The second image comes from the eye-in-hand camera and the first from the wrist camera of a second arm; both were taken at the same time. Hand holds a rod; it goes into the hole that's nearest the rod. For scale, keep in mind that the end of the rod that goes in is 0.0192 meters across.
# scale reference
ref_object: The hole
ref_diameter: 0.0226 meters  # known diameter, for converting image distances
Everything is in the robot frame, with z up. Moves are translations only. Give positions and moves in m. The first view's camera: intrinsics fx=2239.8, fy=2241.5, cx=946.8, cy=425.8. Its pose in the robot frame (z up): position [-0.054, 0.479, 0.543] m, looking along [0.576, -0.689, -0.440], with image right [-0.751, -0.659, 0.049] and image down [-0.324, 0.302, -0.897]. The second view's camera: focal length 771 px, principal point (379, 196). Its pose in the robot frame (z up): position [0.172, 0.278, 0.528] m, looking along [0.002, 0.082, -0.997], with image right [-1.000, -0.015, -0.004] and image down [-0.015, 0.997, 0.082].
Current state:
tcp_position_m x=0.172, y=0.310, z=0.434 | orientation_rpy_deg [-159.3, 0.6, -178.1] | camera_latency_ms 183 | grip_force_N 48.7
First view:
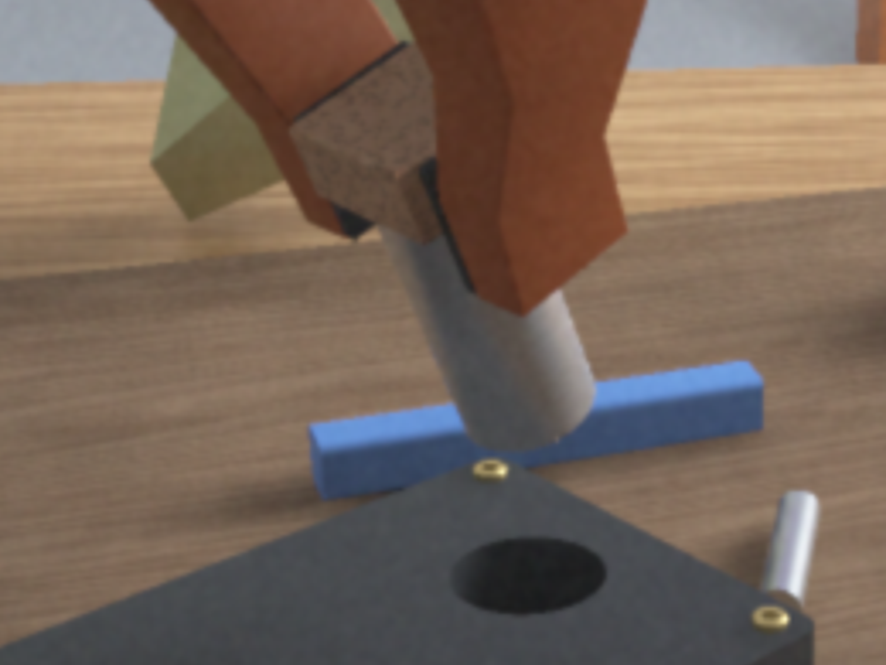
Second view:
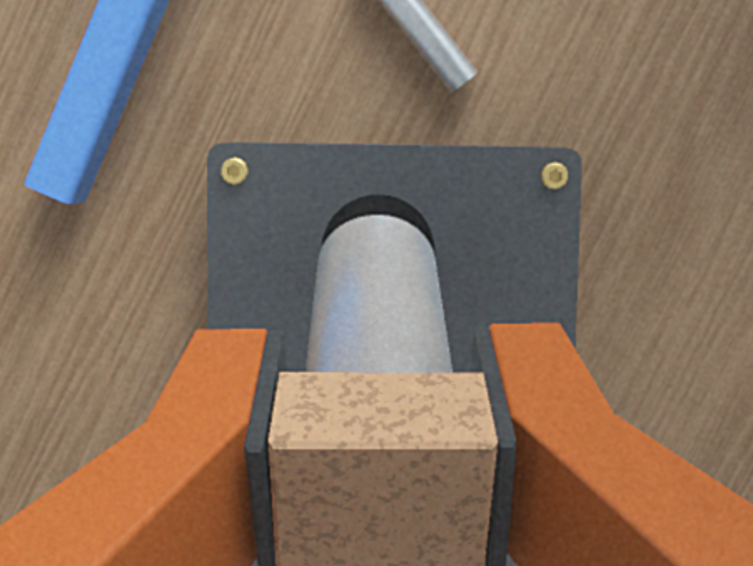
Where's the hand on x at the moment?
0.172
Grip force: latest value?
48.7 N
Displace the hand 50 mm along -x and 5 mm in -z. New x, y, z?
x=0.122, y=0.310, z=0.429
